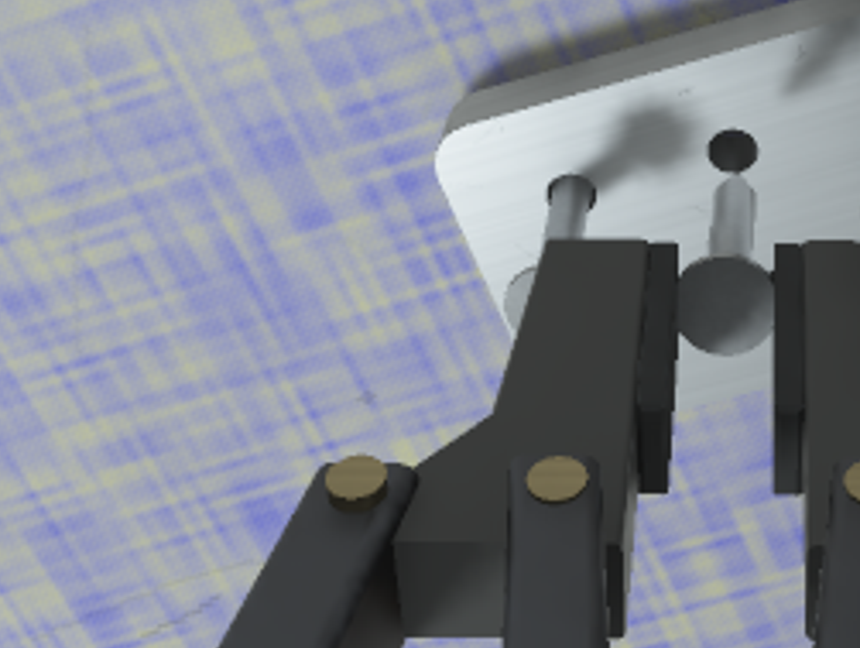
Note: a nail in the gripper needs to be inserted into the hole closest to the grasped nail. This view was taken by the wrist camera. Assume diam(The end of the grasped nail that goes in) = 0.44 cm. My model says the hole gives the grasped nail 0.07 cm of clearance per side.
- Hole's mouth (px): (732, 151)
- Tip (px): (736, 175)
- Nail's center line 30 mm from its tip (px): (725, 297)
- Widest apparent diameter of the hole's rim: 52 px
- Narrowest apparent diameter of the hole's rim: 44 px
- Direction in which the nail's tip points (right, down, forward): [0.03, -0.24, 0.97]
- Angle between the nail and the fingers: 14 degrees
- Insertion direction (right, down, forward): [0.01, -0.42, 0.91]
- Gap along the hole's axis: 10 mm
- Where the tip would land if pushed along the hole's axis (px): (738, 126)
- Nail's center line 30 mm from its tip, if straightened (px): (729, 351)

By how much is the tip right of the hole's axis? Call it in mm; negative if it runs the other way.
1

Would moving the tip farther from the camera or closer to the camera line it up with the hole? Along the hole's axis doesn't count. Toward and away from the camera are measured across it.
Farther

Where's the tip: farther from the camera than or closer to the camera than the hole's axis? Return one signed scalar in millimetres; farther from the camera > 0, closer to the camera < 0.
-3

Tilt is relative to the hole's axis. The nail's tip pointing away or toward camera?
away

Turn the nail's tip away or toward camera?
toward
